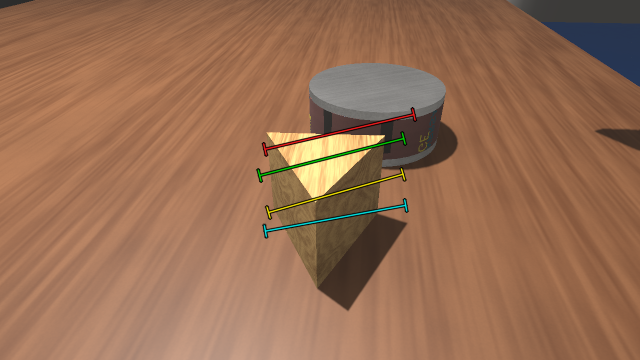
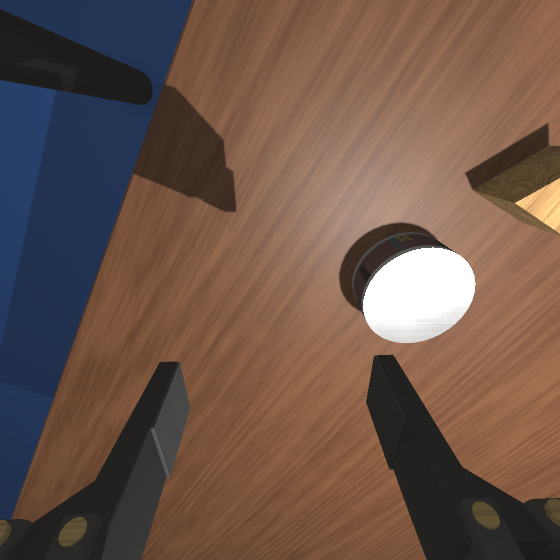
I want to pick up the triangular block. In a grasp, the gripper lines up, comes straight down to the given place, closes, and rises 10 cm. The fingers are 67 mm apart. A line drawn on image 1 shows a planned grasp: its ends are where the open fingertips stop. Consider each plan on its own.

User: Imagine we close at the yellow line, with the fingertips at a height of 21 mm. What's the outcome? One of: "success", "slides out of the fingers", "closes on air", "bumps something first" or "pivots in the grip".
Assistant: success

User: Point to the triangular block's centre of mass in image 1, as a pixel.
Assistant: (322, 195)

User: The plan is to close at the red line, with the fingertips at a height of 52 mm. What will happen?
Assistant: The fingers miss it, and close on air.
